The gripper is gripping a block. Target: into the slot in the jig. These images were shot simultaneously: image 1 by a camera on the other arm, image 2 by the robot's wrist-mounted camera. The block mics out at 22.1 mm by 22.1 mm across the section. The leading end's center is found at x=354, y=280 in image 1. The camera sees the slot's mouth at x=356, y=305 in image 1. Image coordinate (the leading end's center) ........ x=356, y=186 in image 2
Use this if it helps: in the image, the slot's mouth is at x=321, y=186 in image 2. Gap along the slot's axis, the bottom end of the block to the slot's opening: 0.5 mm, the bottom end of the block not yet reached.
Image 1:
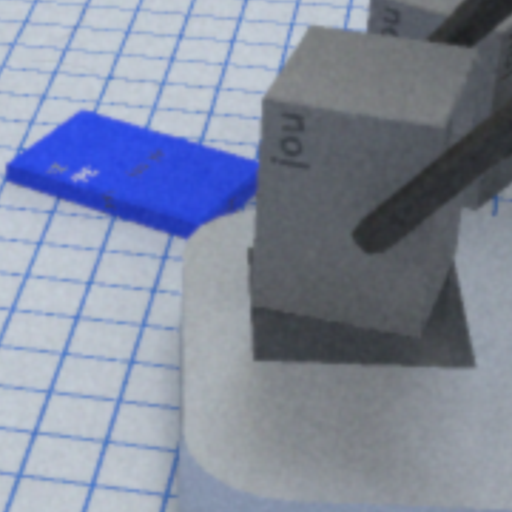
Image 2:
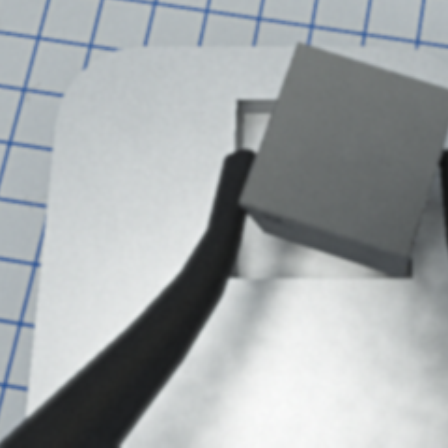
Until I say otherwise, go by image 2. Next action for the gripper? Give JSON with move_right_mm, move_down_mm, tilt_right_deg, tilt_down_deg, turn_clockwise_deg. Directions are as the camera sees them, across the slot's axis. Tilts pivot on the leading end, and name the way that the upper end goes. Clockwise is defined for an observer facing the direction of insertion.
{"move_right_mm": -5.3, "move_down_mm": 0.0, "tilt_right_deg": 0, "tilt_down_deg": 1, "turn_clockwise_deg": -18}

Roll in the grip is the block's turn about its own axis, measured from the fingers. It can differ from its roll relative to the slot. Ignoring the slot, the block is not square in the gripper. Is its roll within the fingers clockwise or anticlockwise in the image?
Clockwise

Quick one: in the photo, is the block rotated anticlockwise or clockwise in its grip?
It's rotated clockwise in its grip.

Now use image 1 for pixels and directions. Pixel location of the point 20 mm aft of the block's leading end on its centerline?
x=367, y=145

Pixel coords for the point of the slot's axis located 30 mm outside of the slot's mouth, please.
x=379, y=96

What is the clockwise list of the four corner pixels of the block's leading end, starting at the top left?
x=295, y=225, x=456, y=255, x=419, y=340, x=249, y=307

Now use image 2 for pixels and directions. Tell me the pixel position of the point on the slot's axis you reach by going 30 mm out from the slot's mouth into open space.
x=309, y=149

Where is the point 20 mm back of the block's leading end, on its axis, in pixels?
x=353, y=161

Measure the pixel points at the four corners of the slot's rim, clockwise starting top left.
x=236, y=98, x=410, y=98, x=412, y=278, x=228, y=278

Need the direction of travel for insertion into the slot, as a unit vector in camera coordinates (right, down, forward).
[0.00, 0.32, 0.95]

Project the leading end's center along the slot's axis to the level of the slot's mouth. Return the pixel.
x=356, y=186

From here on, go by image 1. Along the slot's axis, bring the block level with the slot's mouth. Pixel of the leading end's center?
x=354, y=283
